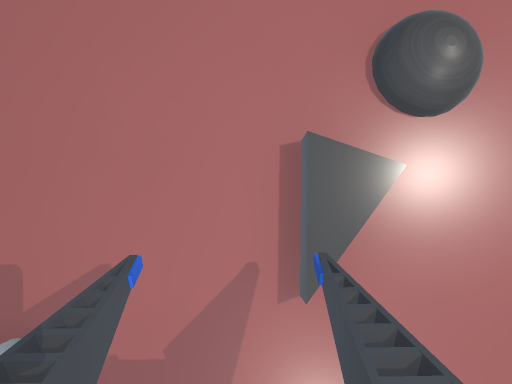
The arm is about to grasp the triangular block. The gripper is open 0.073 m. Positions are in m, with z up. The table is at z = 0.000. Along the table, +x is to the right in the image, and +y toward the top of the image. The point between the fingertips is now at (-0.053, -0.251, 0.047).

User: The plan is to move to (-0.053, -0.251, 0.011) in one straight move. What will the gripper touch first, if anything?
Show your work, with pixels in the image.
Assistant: Path of the gripper's tip: (228, 259) to (232, 252)
Height above the table: 0.047 m to 0.011 m
After 0.025 m, a finger hits the triangular block at (307, 258).
Answer: The triangular block
